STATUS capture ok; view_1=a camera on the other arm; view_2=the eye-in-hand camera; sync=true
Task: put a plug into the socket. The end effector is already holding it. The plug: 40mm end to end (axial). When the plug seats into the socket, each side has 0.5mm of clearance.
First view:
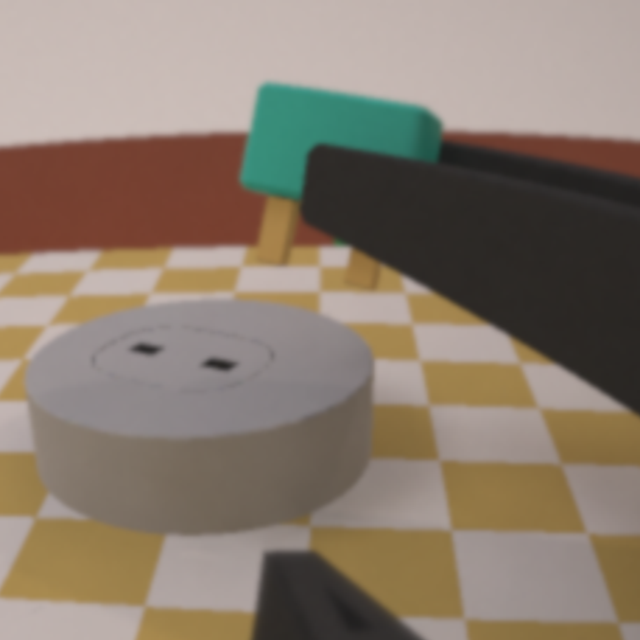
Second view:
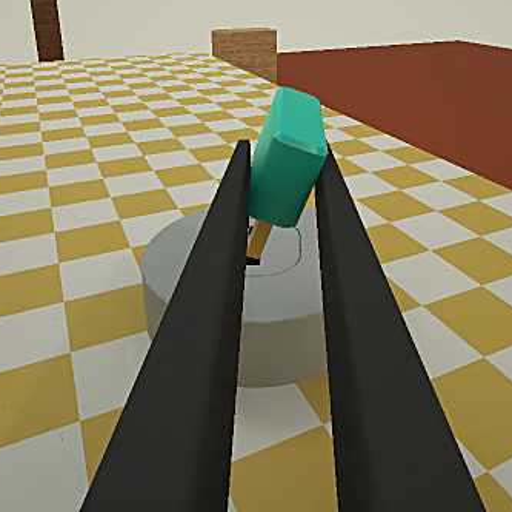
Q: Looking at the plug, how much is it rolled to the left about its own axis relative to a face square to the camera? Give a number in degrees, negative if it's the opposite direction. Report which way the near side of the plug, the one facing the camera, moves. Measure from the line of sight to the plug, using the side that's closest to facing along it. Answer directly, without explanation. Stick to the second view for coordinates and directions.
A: -8.4

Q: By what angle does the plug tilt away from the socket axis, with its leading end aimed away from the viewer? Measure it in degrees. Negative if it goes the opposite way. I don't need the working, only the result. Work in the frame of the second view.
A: 6.8

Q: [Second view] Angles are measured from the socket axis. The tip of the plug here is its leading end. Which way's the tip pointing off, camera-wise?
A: Away from the camera.

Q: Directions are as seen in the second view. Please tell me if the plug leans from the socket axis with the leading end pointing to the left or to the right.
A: Left

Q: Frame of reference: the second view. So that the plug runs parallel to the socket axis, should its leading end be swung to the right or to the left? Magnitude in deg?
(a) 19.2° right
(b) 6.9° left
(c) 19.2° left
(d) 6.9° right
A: a

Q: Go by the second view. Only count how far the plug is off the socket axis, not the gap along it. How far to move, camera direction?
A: 35.7 mm away from the camera.

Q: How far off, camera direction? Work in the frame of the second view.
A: 35.7 mm too close to the camera.
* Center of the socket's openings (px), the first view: (182, 356)
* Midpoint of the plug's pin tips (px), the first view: (314, 275)
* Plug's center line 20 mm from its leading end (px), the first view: (333, 186)
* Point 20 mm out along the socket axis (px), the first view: (176, 278)
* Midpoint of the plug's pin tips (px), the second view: (255, 230)
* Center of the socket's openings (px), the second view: (254, 244)
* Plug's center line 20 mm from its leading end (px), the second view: (277, 174)
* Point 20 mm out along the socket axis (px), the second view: (253, 196)
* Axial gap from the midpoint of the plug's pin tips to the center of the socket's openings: 24.9 mm
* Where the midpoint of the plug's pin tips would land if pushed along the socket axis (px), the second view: (256, 300)
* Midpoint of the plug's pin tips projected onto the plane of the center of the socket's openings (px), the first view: (316, 379)
